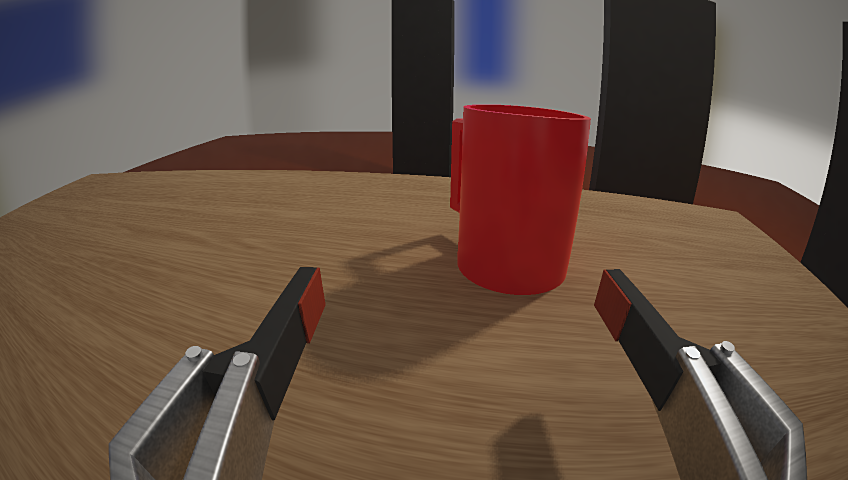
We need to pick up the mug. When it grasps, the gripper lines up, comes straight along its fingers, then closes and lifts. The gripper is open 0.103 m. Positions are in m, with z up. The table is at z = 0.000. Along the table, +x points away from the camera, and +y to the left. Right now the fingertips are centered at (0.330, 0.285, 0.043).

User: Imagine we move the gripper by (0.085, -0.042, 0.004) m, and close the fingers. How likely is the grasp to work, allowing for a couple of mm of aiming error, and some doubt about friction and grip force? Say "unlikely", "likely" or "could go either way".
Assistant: likely

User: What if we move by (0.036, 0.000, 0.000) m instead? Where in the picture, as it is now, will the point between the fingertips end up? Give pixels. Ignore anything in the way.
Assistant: (457, 245)

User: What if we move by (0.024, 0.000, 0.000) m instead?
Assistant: (459, 257)

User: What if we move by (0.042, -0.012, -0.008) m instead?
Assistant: (481, 254)

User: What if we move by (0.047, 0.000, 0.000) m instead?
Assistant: (455, 234)

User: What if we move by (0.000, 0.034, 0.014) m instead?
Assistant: (368, 253)

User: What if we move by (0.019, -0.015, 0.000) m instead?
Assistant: (498, 263)

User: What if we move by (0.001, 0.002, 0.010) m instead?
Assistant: (460, 264)
